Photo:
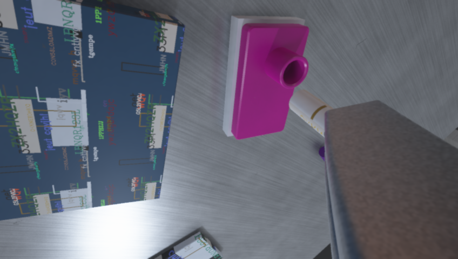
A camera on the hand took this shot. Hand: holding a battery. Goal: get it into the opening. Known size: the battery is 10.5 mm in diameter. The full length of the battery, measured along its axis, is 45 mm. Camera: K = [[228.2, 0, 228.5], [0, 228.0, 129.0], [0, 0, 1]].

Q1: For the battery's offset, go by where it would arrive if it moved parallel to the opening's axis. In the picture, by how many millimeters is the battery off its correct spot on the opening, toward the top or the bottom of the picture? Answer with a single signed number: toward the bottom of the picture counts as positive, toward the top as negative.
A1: +9.3 mm
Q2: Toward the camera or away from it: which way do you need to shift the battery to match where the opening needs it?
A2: Away
